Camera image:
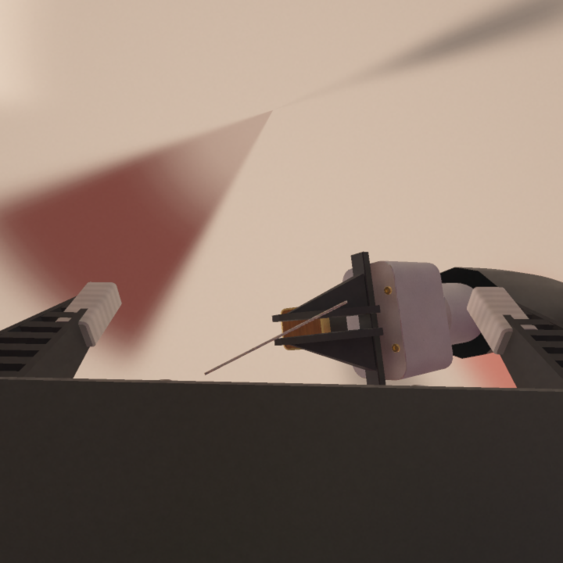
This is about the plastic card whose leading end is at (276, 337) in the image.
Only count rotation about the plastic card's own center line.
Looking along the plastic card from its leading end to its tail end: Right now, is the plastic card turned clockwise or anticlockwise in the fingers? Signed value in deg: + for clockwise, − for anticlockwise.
-21
